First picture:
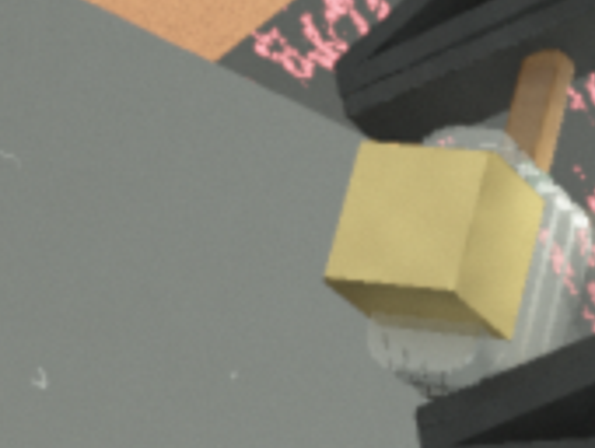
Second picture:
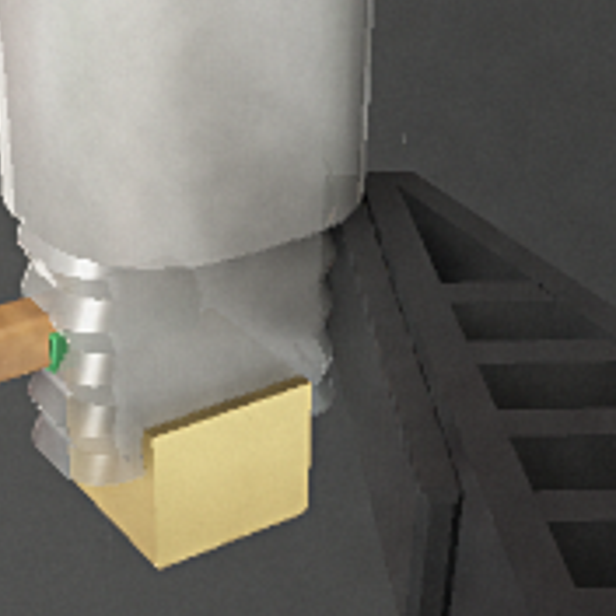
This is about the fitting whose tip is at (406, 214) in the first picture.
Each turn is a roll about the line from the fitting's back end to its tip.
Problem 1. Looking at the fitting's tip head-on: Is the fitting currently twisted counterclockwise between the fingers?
No

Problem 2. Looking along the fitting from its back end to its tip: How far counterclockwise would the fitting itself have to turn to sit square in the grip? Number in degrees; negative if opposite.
-29

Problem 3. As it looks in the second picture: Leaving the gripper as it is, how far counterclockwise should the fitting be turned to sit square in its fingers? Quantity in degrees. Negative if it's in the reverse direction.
-29

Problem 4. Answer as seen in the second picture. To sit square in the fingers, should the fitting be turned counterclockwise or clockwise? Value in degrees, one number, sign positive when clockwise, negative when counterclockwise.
+29

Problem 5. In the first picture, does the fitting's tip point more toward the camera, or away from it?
Toward
